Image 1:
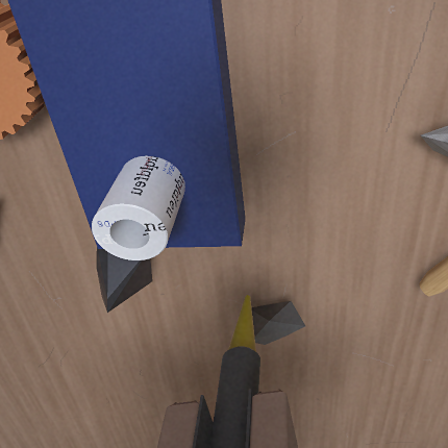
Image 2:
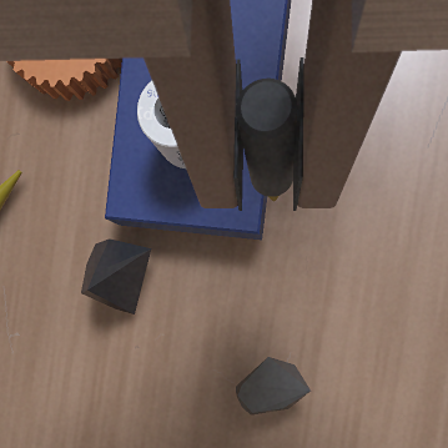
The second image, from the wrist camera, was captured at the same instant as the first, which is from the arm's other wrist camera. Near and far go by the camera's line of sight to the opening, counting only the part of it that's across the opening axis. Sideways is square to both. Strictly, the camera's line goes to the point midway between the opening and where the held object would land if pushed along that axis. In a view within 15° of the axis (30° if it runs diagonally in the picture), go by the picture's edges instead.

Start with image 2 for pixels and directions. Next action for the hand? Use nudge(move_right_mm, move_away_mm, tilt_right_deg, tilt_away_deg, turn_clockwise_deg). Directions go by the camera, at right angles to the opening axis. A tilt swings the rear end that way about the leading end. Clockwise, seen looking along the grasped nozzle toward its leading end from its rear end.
nudge(-15.0, 37.1, -2, -2, 0)
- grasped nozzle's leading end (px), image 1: [247, 296]
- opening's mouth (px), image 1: [129, 234]
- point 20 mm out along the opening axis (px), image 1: [105, 288]
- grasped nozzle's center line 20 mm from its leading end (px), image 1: [242, 353]
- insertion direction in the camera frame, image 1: [0.00, -0.55, 0.84]
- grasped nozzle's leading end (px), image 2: [274, 198]
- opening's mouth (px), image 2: [172, 109]
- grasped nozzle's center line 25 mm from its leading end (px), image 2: [271, 171]
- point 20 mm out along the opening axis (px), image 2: [154, 80]
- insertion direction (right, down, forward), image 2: [0.14, -0.02, 0.99]
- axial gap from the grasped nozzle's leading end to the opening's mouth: 3.4 mm
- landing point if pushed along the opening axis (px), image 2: [274, 200]
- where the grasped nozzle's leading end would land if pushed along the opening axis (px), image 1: [248, 288]
